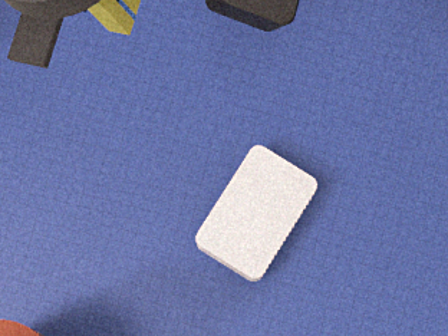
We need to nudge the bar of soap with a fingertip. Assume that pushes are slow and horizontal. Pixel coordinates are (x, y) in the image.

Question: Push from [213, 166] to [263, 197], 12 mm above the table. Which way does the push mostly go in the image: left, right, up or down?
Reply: right

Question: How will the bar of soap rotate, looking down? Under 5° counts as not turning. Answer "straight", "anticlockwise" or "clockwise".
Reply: clockwise
